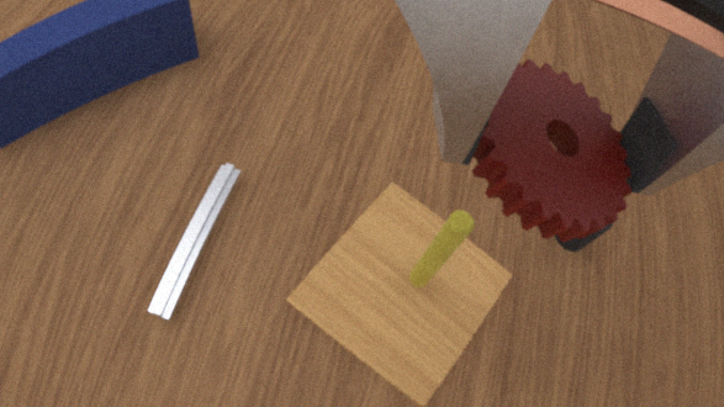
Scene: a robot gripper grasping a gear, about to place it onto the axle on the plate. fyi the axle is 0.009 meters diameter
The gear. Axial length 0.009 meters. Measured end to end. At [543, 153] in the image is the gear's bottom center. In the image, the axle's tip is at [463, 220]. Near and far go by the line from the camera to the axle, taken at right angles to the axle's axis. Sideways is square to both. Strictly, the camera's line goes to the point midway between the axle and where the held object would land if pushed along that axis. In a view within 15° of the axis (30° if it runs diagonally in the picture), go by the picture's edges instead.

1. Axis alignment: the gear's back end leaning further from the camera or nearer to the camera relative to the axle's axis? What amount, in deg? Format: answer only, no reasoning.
Nearer, 2°

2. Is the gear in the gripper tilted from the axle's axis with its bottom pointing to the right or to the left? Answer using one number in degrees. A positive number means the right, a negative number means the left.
-8

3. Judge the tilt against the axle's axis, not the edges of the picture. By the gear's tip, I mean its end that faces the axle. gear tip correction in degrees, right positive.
8

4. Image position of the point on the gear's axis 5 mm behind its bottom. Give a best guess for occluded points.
[554, 144]

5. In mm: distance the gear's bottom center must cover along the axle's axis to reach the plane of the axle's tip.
42.5 mm

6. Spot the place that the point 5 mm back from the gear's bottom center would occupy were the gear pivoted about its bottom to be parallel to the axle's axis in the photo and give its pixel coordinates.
[552, 142]

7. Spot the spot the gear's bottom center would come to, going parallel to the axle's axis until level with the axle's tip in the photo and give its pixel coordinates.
[483, 224]

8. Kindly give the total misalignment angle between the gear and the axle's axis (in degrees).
9°
